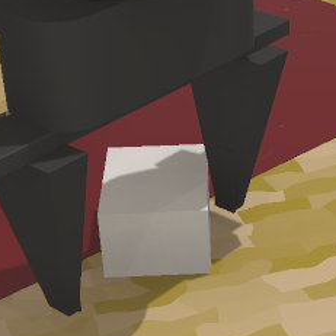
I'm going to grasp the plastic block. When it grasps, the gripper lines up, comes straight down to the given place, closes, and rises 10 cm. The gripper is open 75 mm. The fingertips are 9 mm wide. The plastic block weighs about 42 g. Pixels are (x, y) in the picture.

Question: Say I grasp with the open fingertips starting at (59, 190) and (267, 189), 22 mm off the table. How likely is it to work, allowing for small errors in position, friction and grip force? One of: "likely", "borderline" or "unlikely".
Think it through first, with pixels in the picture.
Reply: Way in: clear.
The fingers overlap it by 4 mm from their tips.
Width at the pads: 37 mm
Once gripped, the pads press on it head-on.
Weight: about 42 g
Center of mass: (157, 208), 2 mm horizontally from the middle of where it's gripped
The pads can hold that.
Answer: likely
